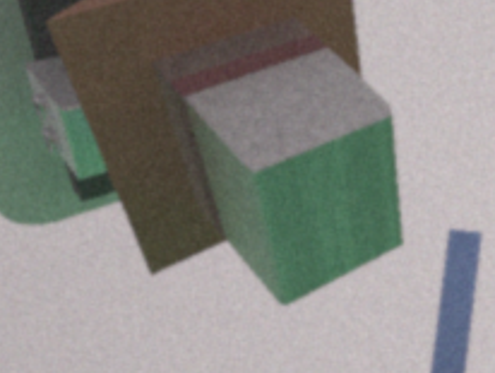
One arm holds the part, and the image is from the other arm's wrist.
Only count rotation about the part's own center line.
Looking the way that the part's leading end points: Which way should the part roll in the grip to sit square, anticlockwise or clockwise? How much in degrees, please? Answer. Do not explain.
6 degrees anticlockwise
